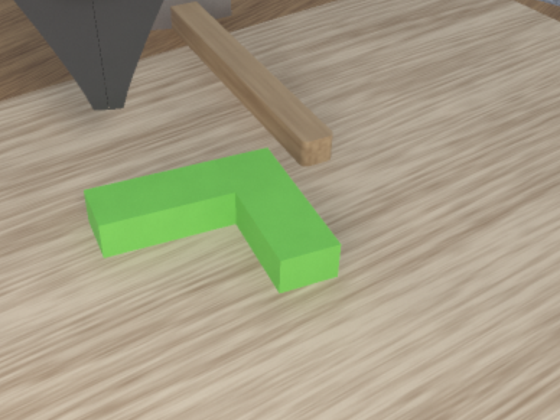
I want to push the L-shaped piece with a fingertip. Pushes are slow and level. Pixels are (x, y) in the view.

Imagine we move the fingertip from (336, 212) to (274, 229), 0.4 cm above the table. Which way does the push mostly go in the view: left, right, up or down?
left

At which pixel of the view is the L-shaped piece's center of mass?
(222, 211)

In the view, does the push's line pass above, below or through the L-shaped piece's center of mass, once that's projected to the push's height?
Below it

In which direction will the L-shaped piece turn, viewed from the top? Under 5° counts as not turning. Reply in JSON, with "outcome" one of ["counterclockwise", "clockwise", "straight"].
{"outcome": "clockwise"}
